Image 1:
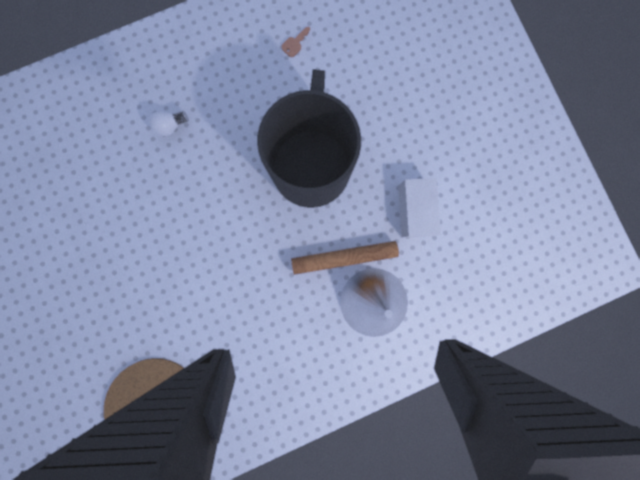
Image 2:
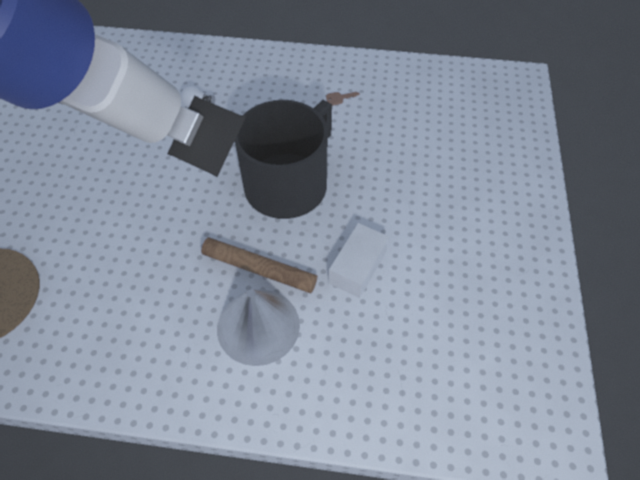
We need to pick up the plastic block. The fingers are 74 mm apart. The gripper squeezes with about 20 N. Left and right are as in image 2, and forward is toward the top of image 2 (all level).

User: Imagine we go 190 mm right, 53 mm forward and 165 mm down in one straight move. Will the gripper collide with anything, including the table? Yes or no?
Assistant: No
